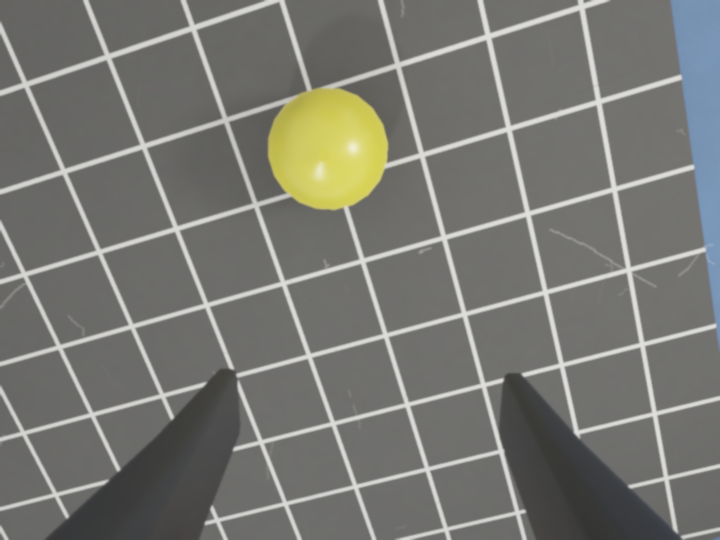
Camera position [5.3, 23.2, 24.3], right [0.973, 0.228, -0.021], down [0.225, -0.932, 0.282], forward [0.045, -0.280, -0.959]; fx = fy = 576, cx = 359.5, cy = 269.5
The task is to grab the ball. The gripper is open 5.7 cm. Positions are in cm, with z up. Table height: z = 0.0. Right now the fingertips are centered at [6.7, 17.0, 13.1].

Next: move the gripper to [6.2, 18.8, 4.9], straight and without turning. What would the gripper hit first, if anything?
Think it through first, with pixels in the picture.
Path of the gripper's tip: [369, 403] to [369, 236]
Height above the table: 13.1 cm to 4.9 cm
Nothing is in the way.
Answer: Nothing
